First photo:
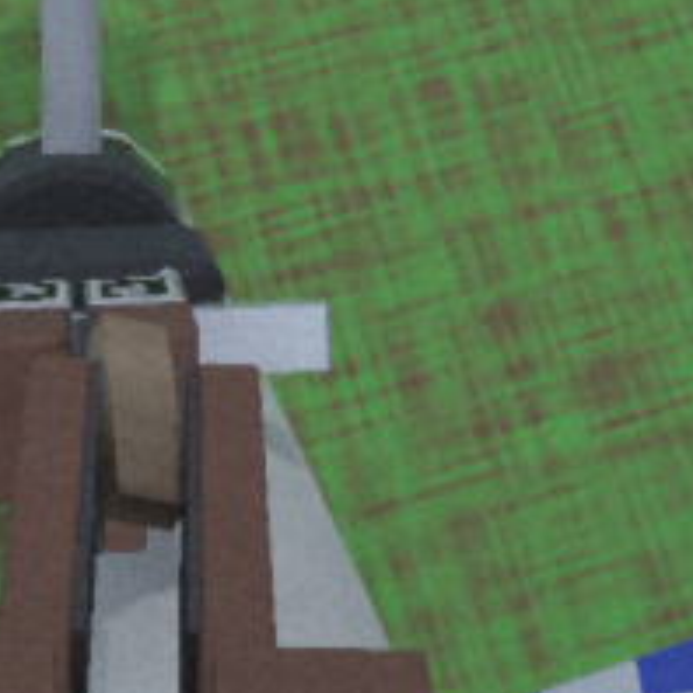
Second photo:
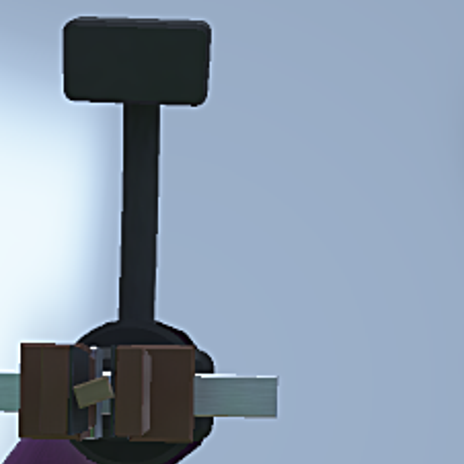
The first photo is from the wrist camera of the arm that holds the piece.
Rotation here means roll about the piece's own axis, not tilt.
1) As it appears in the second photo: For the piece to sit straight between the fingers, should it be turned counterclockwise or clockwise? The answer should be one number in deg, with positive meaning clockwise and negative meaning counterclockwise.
20.2

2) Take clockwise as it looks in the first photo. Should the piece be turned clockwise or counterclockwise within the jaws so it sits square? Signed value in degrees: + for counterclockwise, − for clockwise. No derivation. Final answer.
20.2

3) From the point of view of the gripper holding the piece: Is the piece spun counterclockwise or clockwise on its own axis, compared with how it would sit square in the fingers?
clockwise

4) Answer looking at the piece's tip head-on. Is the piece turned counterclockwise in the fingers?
yes
